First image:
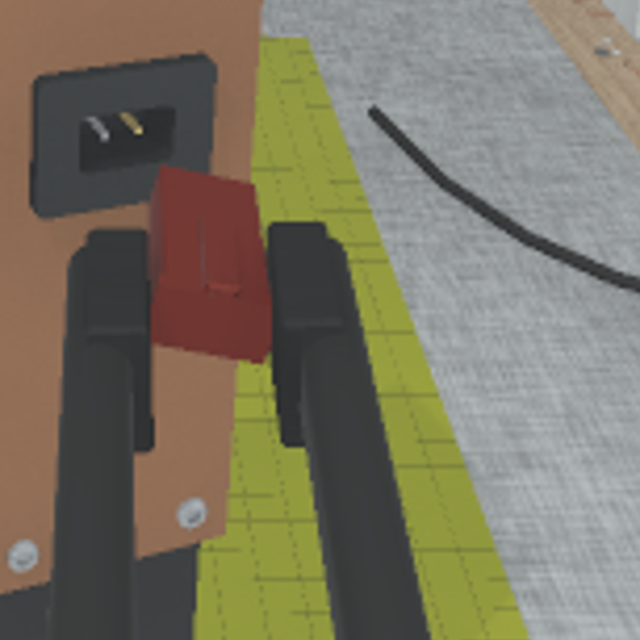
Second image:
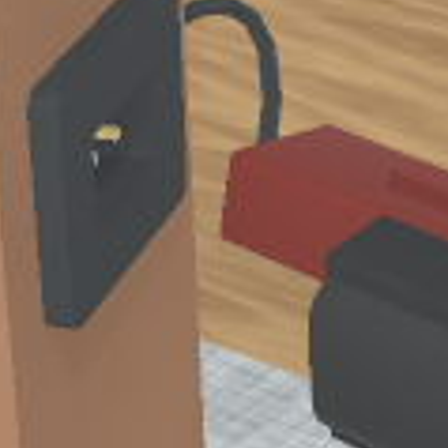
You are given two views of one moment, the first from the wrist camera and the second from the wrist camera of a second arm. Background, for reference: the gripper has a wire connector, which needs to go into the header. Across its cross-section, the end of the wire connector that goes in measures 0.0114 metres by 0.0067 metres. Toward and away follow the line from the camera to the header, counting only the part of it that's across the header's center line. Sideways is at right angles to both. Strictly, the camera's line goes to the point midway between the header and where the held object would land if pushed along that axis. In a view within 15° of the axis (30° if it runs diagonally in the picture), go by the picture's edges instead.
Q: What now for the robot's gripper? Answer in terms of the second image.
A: Tilt the wire connector's rear end 13 deg toward the top of the picture and 18 deg further from the camera, pivoting on its tip. Twist it 10 deg anticlockwise, as seen from its rear end. Move the wire connector 1 mm toward the top of the picture and 7 mm nearer to the camera. Then guide it straight in.

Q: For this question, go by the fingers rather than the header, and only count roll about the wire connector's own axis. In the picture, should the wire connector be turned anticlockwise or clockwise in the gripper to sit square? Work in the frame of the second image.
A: anticlockwise
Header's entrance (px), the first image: (127, 139)
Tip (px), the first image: (201, 197)
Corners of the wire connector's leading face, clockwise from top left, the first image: (160, 163), (256, 182), (242, 231), (146, 212)
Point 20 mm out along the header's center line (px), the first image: (197, 223)
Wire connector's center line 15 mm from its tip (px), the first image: (207, 275)
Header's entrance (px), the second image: (127, 149)
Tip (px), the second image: (273, 179)
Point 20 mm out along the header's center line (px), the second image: (405, 183)
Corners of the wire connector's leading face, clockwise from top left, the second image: (228, 149), (330, 121), (316, 208), (215, 239)
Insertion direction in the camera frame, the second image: [-0.94, -0.15, 0.30]
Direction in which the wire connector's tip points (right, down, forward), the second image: [-0.76, -0.37, 0.54]
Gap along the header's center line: 9 mm
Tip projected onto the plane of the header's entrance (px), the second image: (159, 165)
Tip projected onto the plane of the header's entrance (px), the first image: (171, 163)

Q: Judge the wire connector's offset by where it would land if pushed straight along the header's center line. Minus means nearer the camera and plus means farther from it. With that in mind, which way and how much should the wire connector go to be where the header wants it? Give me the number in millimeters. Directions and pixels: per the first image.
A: -7 mm
